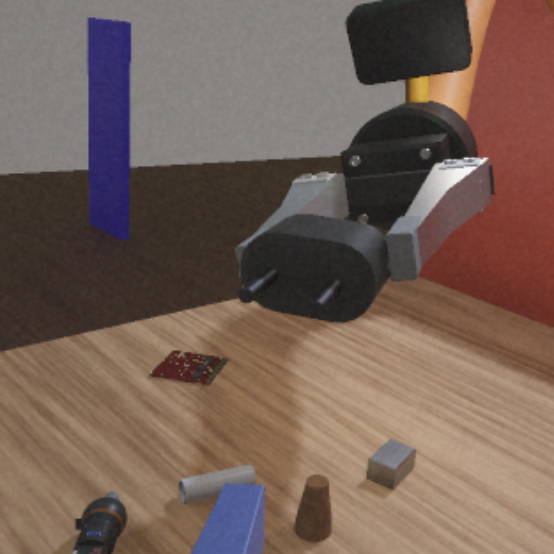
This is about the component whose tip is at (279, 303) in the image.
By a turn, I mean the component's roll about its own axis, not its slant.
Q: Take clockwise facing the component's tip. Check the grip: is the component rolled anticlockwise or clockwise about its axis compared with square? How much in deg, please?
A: 13.6° clockwise
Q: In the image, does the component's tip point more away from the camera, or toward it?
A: Toward
